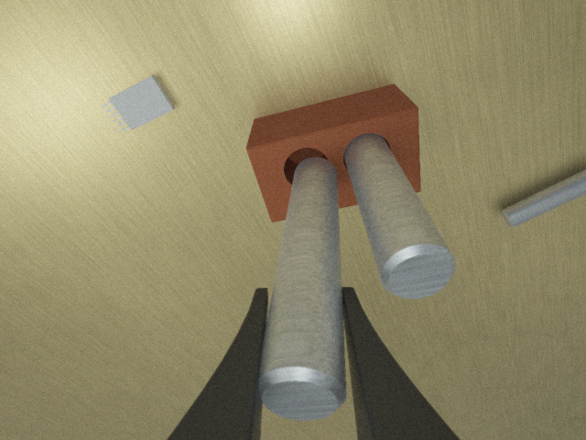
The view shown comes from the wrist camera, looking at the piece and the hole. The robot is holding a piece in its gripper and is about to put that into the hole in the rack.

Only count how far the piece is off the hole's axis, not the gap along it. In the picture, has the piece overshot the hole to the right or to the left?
It has overshot to the right.
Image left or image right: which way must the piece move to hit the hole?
Image left
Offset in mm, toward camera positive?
-3 mm
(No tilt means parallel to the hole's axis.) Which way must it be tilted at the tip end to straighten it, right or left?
left
